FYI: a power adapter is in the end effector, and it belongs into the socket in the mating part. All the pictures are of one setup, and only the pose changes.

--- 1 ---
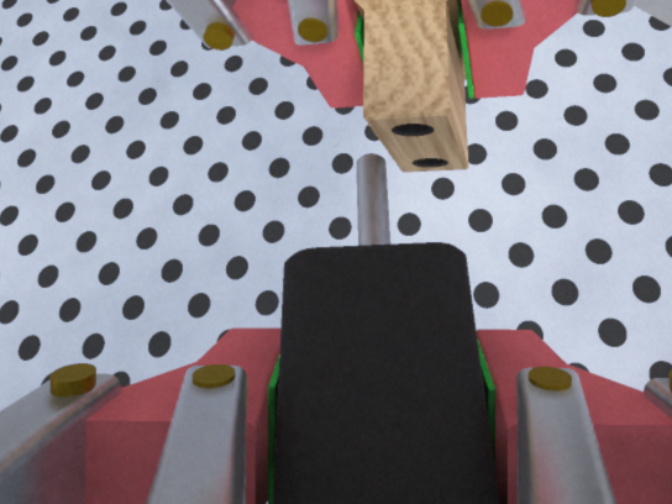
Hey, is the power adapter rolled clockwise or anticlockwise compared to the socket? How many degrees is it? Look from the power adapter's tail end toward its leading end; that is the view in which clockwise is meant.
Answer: Clockwise, 11 degrees

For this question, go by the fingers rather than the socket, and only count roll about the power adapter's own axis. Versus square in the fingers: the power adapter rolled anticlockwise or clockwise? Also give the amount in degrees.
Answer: 0 degrees

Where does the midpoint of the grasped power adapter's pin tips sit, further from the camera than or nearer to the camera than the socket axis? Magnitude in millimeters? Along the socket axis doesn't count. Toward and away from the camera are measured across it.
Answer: Further, 1.8 mm

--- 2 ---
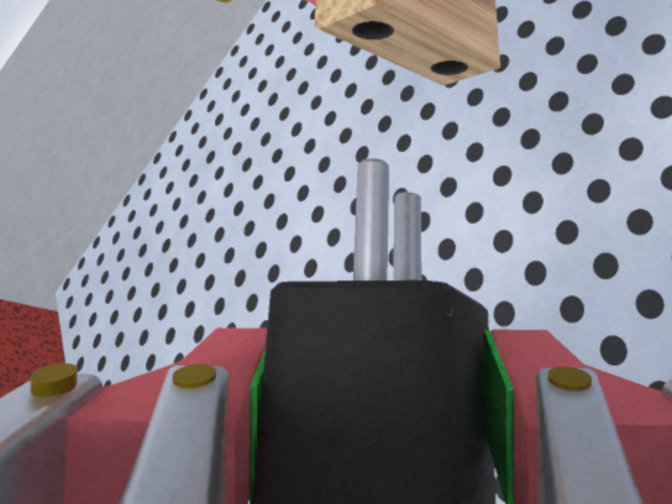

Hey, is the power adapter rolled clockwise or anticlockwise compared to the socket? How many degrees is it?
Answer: Clockwise, 25 degrees

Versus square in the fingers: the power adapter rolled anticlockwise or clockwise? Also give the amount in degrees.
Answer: Anticlockwise, 16 degrees

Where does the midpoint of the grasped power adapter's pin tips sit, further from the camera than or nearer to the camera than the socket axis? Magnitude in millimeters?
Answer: Further, 2.5 mm

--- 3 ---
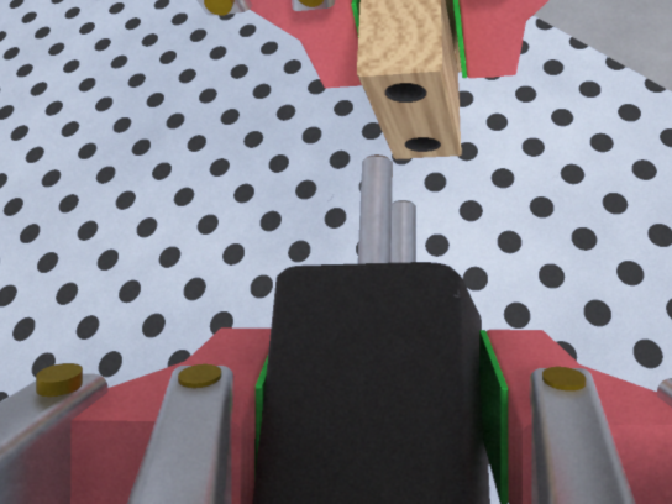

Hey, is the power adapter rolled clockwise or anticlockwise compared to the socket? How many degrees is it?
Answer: Anticlockwise, 2 degrees

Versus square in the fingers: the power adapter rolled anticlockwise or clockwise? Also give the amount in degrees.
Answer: Anticlockwise, 13 degrees

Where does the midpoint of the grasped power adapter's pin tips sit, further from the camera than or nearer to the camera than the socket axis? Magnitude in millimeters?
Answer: Further, 0.8 mm

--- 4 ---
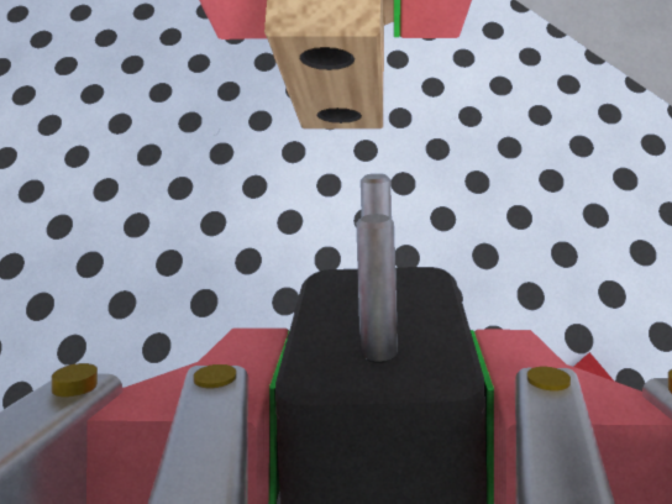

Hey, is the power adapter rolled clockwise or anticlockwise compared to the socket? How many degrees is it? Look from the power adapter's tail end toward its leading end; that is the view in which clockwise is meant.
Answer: Clockwise, 1 degree

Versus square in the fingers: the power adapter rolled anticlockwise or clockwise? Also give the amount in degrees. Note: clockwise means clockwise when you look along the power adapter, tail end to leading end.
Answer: 0 degrees

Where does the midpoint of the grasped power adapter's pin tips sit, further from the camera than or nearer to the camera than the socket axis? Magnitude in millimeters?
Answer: Further, 6.9 mm

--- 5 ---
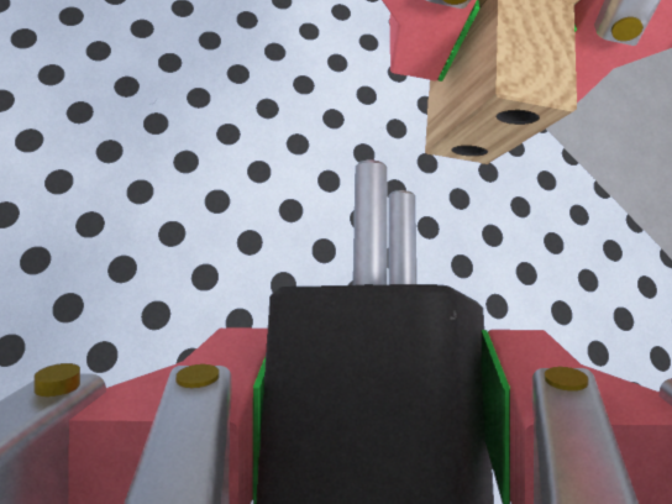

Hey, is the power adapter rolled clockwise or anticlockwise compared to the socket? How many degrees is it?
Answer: Anticlockwise, 29 degrees

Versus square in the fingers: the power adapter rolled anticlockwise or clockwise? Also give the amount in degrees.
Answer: Anticlockwise, 14 degrees

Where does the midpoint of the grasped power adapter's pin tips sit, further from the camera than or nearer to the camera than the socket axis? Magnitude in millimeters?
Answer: Nearer, 5.2 mm

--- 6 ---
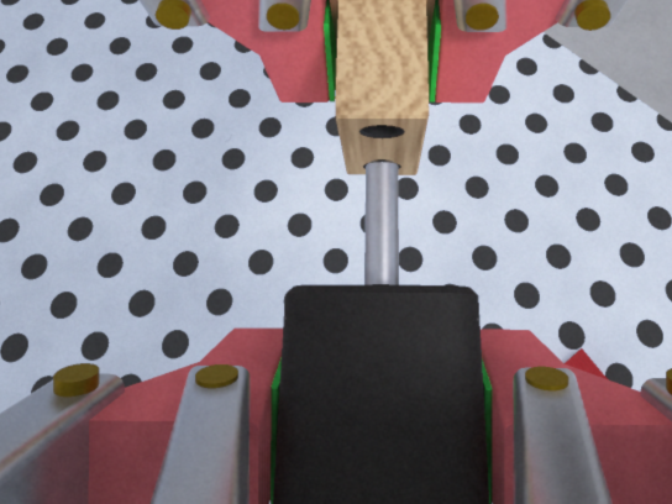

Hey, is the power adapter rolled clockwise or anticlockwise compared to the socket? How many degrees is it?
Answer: 0 degrees

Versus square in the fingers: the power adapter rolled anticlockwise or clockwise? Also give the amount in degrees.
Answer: 0 degrees

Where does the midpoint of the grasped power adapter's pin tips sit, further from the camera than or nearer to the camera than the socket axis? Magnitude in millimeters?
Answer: 0.0 mm

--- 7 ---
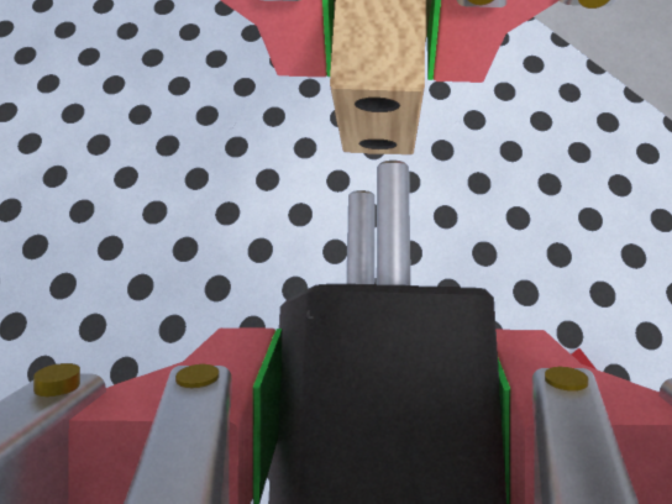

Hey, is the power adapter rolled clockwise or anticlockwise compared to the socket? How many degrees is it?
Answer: Clockwise, 15 degrees

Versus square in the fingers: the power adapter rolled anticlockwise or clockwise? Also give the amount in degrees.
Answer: Clockwise, 15 degrees

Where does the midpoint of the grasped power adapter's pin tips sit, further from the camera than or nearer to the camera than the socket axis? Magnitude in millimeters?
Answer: Further, 2.3 mm

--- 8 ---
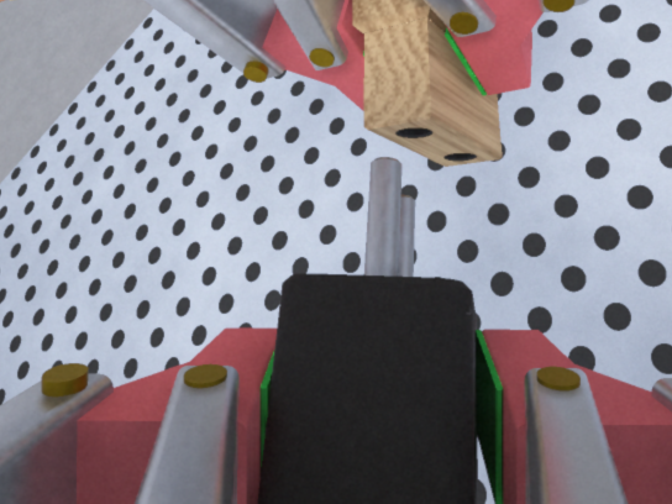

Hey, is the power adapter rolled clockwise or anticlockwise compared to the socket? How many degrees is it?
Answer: Clockwise, 22 degrees

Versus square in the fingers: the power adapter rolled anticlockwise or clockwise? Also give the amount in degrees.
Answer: Anticlockwise, 8 degrees

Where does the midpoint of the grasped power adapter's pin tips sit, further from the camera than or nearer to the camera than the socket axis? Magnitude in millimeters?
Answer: Nearer, 16.8 mm
